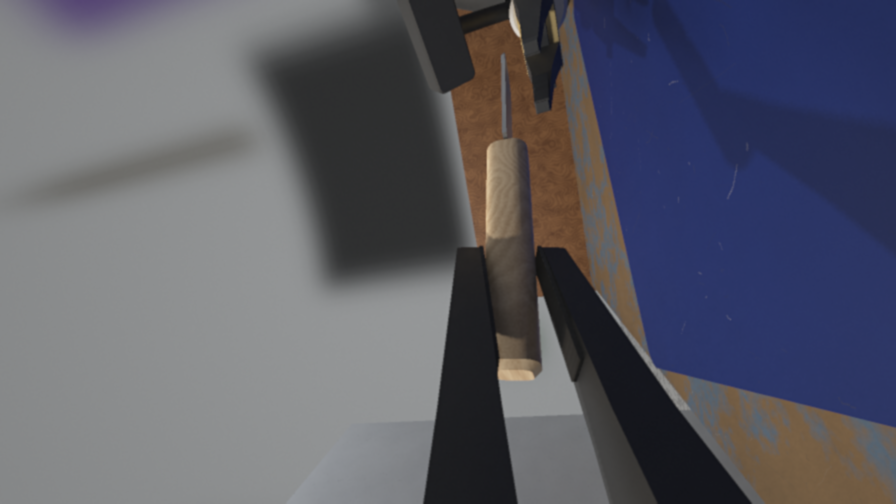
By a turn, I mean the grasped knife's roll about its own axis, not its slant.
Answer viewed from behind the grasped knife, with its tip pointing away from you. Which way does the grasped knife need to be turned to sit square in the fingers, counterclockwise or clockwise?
Clockwise

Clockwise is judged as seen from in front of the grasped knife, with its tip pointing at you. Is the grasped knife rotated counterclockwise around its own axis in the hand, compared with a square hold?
No
